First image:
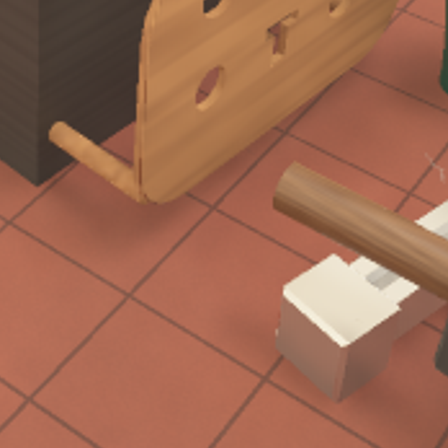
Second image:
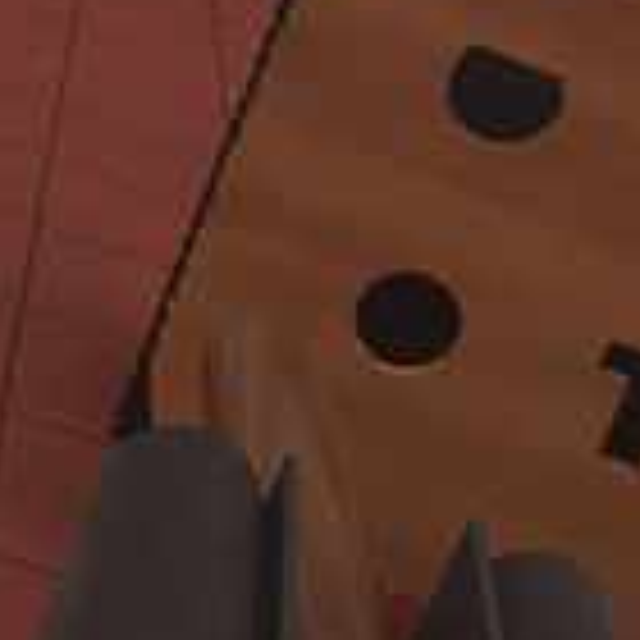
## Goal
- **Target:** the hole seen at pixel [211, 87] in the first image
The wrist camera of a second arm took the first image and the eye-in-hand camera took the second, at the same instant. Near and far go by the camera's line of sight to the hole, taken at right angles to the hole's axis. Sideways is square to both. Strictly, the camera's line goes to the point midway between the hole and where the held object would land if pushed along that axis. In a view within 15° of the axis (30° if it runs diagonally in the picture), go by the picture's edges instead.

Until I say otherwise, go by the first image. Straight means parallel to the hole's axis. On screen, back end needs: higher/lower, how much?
Lower, 5°
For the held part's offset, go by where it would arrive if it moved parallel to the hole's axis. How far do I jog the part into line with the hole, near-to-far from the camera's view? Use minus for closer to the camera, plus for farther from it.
+10.0 mm
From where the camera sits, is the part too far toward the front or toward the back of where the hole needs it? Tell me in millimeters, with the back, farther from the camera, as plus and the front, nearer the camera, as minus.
-10.0 mm
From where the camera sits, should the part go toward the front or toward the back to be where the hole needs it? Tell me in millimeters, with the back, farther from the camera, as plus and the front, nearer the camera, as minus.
+10.0 mm
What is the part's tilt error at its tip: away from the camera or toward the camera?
The tip is off by 7° toward the camera.
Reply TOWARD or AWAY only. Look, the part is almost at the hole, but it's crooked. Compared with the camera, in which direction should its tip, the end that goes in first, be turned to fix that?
AWAY
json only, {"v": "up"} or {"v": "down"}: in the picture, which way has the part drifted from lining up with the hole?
{"v": "down"}
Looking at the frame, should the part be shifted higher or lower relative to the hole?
Higher
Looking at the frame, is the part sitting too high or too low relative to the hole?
Too low
